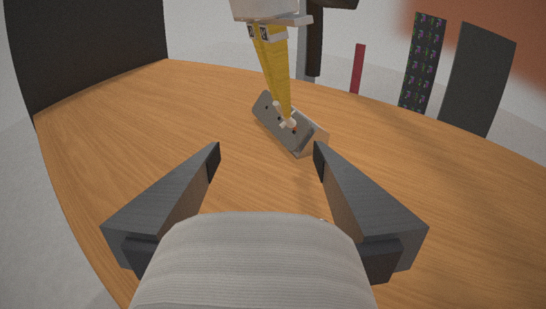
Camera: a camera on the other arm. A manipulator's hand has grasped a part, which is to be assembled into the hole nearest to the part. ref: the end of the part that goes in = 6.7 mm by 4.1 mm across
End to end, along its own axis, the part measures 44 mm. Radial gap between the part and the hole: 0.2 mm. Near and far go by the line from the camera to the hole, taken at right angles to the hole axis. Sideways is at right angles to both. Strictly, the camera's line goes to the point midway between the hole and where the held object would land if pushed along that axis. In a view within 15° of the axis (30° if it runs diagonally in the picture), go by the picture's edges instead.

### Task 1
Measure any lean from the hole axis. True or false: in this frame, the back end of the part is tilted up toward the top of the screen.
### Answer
True
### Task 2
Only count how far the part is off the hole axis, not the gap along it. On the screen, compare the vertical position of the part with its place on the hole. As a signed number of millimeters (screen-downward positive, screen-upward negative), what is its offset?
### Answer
-4 mm
